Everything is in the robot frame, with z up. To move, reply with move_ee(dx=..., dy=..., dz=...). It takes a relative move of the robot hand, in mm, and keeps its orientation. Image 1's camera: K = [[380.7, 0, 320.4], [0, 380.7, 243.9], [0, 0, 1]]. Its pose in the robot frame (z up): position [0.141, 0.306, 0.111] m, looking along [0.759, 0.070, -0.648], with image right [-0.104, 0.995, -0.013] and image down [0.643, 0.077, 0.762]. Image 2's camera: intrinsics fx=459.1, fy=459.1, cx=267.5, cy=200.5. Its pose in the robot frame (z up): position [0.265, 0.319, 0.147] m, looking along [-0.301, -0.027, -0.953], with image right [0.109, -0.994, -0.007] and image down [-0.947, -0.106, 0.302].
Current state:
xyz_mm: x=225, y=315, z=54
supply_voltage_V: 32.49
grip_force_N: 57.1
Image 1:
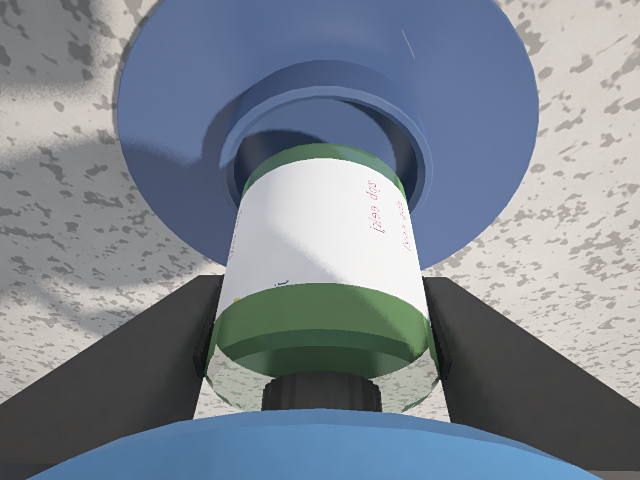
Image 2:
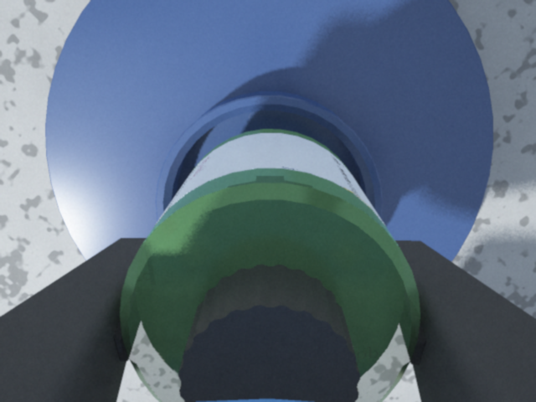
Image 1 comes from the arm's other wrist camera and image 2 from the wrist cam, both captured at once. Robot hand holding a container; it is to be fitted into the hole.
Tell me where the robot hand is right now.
x=225, y=315, z=54
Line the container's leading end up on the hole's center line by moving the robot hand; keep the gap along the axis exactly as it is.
move_ee(dx=-1, dy=0, dz=0)
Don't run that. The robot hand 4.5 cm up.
move_ee(dx=0, dy=0, dz=45)
